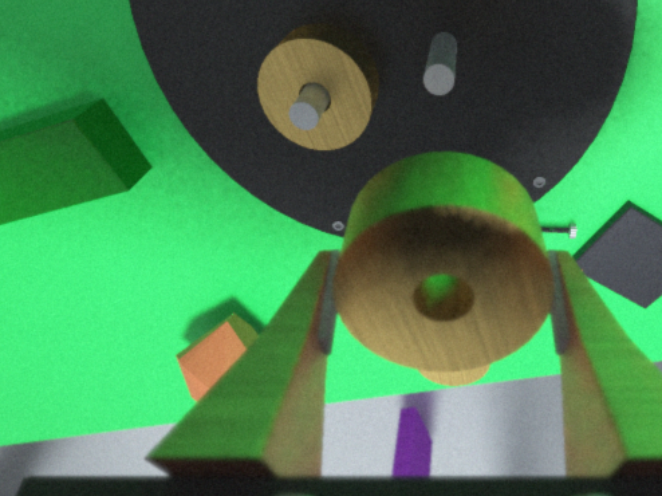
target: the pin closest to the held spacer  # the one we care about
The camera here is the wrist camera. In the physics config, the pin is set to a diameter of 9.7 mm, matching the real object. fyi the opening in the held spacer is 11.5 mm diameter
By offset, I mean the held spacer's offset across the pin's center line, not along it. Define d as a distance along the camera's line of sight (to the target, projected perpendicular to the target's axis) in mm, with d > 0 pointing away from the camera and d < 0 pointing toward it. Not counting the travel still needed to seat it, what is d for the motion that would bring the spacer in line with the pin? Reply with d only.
-6.8
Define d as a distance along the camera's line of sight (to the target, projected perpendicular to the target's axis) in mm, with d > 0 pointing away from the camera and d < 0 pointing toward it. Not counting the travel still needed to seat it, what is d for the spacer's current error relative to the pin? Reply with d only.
6.8
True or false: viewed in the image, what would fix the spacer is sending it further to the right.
False
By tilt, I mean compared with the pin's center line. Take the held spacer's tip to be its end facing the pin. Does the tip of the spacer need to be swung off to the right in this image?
Yes.
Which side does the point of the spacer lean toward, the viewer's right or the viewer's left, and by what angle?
The viewer's left, 2.5°
